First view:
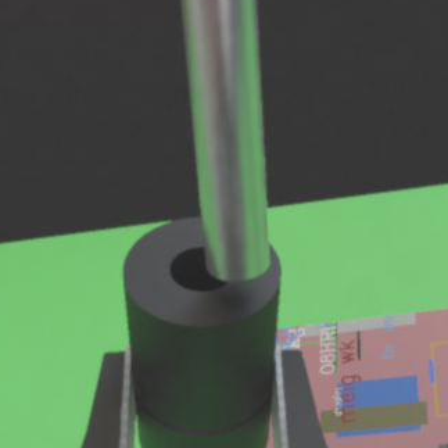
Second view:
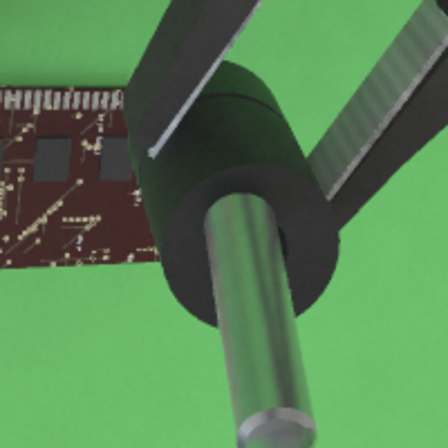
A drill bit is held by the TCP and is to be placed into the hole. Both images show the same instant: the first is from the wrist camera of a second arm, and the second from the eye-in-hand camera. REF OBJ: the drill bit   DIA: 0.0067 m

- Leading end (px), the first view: [238, 269]
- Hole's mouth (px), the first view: [201, 268]
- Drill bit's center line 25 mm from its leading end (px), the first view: [221, 33]
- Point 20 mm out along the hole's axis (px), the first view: [200, 113]
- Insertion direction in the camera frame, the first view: [0.00, 0.64, 0.77]
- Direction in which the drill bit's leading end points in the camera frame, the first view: [0.08, 0.78, 0.62]
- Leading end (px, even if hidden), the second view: [239, 219]
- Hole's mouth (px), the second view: [251, 251]
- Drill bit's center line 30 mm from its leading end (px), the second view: [277, 441]
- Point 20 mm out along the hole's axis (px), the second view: [290, 350]
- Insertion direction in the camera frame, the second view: [-0.21, -0.61, 0.76]
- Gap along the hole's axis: 2 mm
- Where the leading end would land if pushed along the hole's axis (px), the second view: [235, 209]
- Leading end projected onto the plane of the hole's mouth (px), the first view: [237, 285]
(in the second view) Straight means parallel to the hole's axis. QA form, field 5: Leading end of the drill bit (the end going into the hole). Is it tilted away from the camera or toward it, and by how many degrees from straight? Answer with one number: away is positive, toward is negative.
-10°
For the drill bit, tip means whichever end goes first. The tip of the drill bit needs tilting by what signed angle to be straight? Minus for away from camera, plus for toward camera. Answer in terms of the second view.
-10°
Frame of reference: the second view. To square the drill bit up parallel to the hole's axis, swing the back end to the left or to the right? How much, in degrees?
Right, 7°
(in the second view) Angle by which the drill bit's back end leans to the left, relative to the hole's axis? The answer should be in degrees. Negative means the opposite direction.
7
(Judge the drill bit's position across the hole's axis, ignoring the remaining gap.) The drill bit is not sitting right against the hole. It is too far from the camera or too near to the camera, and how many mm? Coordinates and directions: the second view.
Too near to the camera, by 5 mm.
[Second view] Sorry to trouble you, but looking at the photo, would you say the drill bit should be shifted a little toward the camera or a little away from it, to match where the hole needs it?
away
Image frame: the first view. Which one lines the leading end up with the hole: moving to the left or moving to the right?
Left
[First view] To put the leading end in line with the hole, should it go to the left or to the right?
Left
